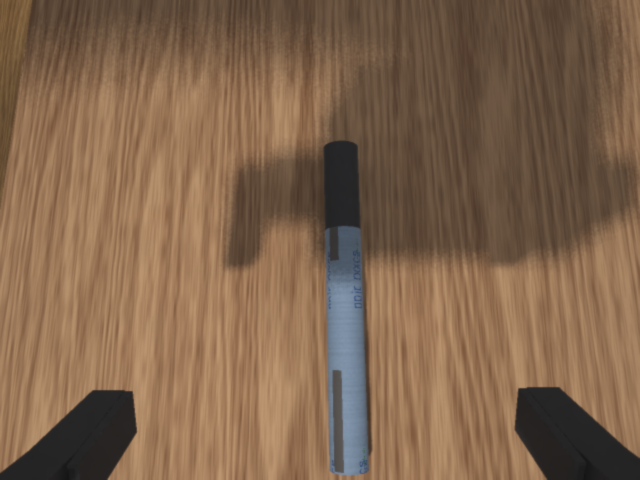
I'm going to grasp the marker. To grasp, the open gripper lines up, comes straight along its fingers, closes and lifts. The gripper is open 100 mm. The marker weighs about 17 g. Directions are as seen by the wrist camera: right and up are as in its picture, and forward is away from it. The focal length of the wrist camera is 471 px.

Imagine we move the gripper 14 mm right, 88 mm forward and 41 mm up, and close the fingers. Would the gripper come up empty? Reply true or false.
false

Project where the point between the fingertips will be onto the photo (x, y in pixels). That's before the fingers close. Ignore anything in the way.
[354, 247]

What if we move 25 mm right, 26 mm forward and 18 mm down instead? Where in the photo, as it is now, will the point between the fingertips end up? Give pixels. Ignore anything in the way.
[400, 435]

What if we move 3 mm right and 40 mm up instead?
[337, 256]
